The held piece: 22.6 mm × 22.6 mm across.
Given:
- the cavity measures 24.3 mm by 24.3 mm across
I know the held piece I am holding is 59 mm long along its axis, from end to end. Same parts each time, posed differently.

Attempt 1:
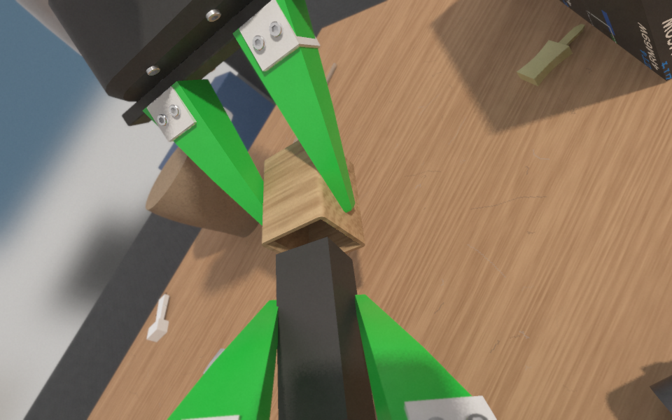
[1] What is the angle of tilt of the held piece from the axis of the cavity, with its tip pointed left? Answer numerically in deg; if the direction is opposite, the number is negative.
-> +1
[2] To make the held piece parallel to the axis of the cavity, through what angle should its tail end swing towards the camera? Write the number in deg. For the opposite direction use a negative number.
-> -1
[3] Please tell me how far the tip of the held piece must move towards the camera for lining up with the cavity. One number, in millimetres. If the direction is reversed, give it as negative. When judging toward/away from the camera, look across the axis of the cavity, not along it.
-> -2
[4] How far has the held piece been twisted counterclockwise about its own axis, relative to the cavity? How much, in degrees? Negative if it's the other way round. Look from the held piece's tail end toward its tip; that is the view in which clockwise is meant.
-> -9
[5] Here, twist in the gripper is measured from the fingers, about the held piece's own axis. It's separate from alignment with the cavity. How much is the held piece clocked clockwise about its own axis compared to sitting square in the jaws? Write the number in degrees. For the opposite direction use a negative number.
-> -27
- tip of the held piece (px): (315, 256)
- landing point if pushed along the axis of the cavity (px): (314, 242)

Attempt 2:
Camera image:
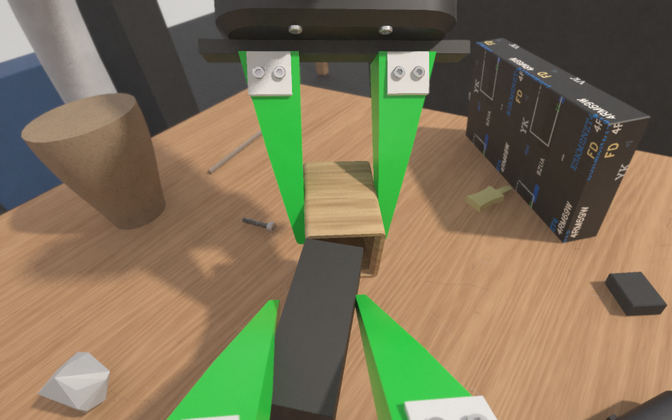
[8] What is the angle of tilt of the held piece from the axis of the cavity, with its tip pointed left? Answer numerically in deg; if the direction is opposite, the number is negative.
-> -16
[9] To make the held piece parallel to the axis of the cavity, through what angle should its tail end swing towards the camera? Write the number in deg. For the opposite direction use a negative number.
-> -1
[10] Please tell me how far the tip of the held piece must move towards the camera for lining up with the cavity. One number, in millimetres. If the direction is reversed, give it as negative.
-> -5
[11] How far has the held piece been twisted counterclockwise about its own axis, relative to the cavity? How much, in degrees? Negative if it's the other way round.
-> +2
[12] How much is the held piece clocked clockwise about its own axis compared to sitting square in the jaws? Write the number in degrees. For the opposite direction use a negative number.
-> 0
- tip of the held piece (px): (334, 259)
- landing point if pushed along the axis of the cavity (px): (333, 253)
